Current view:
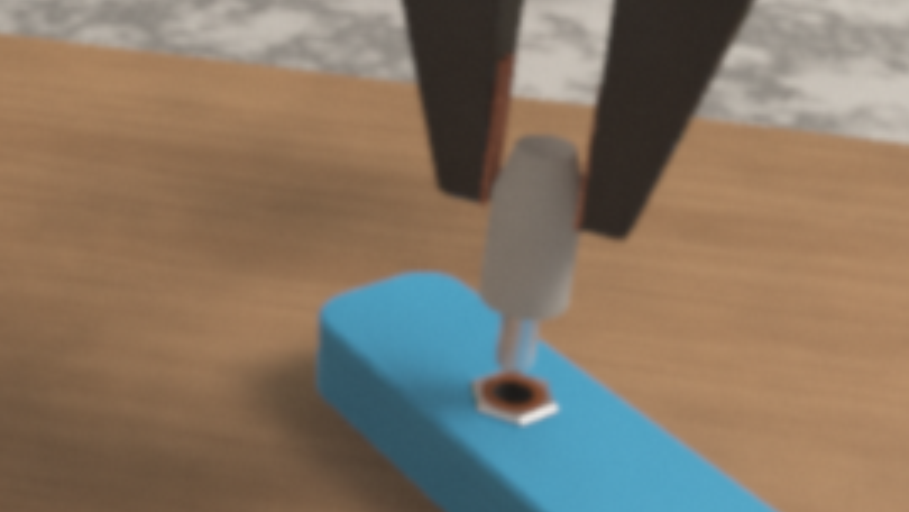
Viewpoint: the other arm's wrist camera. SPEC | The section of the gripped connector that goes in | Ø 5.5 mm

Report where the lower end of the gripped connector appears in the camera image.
[512, 365]

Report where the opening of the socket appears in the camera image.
[513, 393]

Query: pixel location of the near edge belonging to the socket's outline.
[511, 405]

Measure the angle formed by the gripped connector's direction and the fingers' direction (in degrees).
0

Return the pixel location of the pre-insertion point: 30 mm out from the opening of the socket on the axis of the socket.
[536, 204]

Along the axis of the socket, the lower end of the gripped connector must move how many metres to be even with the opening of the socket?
0.0046 m

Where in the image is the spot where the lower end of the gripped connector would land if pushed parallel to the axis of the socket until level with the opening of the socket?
[509, 392]

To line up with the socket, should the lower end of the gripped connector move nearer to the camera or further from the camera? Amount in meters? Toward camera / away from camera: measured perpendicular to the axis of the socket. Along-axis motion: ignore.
0.0001 m nearer

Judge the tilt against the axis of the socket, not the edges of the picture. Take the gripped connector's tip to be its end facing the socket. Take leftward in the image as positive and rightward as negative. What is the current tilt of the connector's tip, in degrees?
2°

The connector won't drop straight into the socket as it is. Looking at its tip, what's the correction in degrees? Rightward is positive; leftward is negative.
+2°

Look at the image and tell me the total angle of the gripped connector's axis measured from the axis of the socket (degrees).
2
